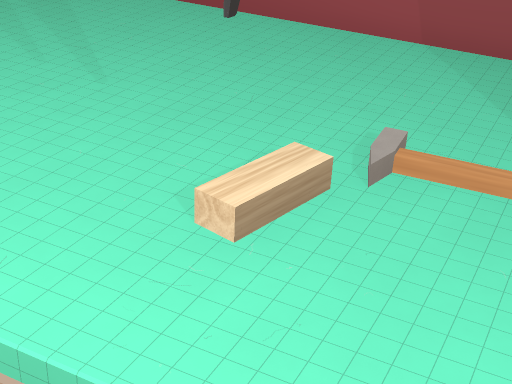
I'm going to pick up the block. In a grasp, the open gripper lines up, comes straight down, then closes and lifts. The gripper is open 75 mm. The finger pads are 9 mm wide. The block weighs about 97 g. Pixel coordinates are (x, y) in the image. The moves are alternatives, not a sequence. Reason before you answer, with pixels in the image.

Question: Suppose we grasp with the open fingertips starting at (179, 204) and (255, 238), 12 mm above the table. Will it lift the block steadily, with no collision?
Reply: Way in: clear.
The fingers overlap it by 19 mm from their tips.
Width at the pads: 41 mm
Once gripped, the pads press on it head-on.
Weight: about 97 g
Center of mass: (266, 188), 62 mm horizontally from the middle of where it's gripped
The pads can hold that.
Answer: Yes.

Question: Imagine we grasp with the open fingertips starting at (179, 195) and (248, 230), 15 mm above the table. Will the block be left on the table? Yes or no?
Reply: Way in: clear.
The fingers overlap it by 16 mm from their tips.
Width at the pads: 41 mm
Once gripped, the pads press on it head-on.
Weight: about 97 g
Center of mass: (266, 188), 60 mm horizontally from the middle of where it's gripped
The pads can hold that.
Answer: No
